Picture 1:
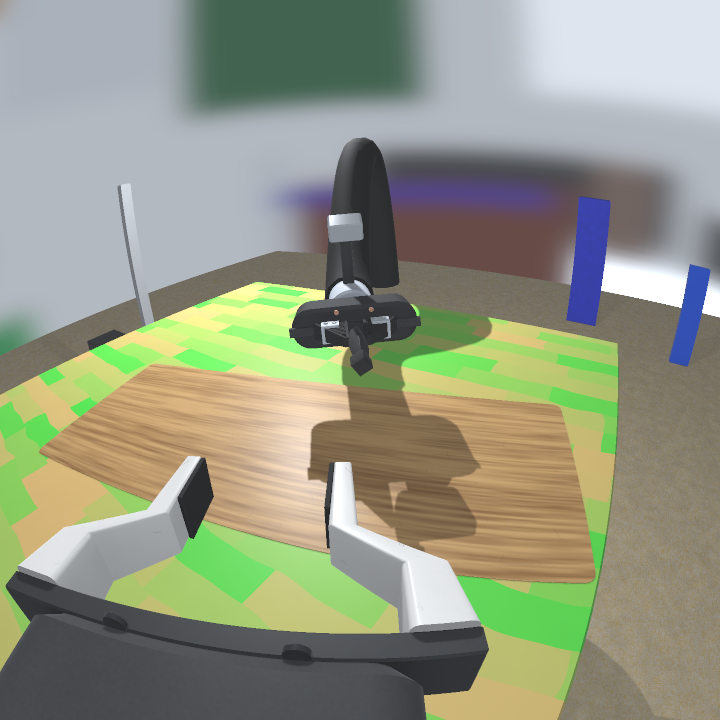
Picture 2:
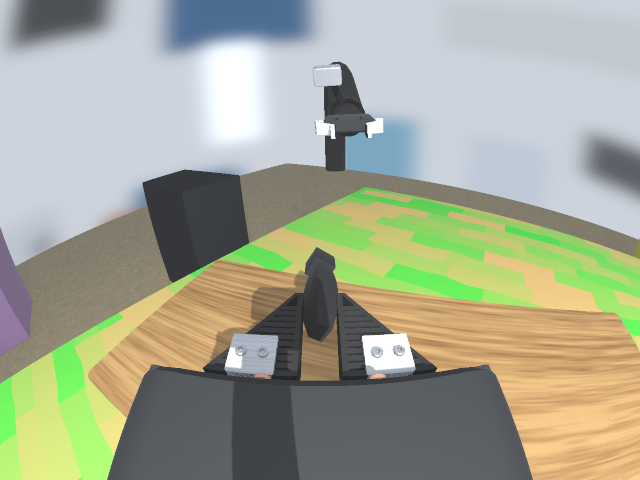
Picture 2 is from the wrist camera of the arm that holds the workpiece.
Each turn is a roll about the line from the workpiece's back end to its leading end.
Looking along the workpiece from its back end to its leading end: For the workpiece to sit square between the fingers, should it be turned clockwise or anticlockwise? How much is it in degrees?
32 degrees anticlockwise
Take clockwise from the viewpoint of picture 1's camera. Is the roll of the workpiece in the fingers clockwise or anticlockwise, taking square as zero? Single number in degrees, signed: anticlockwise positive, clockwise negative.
32
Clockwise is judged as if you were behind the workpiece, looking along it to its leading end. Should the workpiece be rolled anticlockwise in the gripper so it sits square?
yes
